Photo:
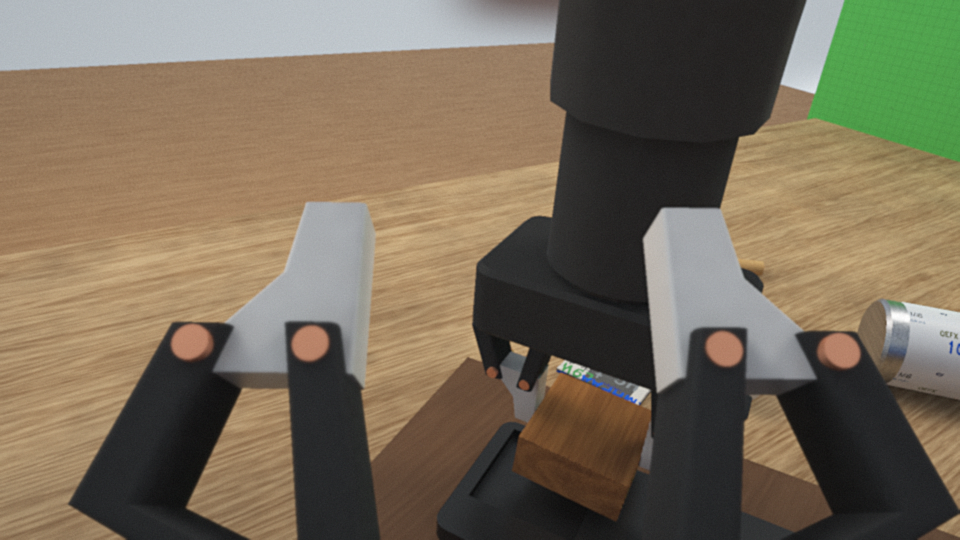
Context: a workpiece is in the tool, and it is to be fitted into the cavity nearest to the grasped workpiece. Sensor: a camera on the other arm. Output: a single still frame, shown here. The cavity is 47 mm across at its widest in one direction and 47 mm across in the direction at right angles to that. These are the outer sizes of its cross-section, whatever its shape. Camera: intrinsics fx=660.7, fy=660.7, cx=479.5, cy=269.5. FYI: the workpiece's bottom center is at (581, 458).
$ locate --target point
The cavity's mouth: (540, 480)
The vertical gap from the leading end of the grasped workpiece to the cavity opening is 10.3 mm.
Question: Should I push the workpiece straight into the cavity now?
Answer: Not yet. Tilt the workpiece's tail end 3° left and 3° to the far side, pivoting on its bottom. Shift the workpiece 0.016 m left and 0.008 m to the near side. Then slide it straight in.
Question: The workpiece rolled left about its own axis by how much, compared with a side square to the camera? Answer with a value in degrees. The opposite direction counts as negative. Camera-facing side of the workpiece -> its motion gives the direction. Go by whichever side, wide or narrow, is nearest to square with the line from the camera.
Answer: 8
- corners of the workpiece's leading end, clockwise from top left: (552, 405), (646, 446), (616, 521), (511, 471)
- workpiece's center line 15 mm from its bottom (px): (588, 434)
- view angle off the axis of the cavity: 44°
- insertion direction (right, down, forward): [-0.07, 0.87, 0.48]
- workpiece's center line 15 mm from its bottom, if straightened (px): (586, 432)
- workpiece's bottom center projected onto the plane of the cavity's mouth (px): (578, 475)
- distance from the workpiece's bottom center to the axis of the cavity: 0.017 m
